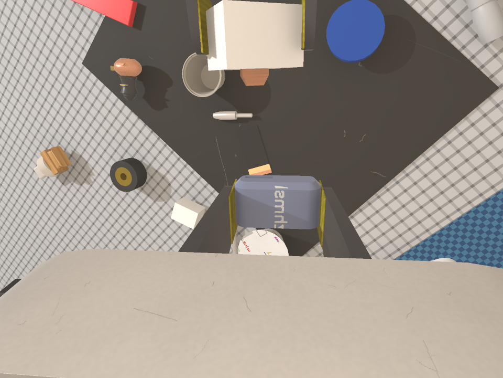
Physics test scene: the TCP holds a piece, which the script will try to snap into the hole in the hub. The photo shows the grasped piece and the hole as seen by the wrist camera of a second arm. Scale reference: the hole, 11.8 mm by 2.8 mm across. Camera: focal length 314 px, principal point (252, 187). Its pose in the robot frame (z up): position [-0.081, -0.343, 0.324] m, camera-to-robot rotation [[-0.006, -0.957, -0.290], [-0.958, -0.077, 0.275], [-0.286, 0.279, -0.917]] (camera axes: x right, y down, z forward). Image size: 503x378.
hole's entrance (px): (258, 177)
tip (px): (255, 85)
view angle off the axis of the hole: 73.5°
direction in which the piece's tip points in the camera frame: [0.03, 0.94, 0.34]
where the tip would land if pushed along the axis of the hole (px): (256, 176)

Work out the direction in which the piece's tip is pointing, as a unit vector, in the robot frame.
[-1.00, -0.01, -0.06]

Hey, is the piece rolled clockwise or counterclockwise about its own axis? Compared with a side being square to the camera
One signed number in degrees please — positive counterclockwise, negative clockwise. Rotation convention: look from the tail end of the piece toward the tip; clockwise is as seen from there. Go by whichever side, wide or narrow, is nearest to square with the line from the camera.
24.7

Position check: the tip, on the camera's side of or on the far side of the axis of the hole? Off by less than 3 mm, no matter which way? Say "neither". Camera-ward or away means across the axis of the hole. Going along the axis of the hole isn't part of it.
neither

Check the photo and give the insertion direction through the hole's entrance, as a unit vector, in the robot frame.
[-1.00, 0.00, -0.03]

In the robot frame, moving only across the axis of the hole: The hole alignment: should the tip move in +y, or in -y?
-y

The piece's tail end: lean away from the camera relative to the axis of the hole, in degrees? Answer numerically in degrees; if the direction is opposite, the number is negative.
-1.5

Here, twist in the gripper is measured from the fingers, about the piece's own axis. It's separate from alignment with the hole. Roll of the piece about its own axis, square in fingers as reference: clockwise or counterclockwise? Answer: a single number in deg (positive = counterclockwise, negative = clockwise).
29.8

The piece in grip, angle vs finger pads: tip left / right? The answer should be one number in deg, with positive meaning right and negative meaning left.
0.0

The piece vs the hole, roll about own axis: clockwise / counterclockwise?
counterclockwise

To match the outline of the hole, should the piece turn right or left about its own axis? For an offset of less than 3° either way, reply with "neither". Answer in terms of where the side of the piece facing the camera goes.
left

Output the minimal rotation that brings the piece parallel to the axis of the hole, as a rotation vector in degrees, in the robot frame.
[0, 2, -1]
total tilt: 1.9°
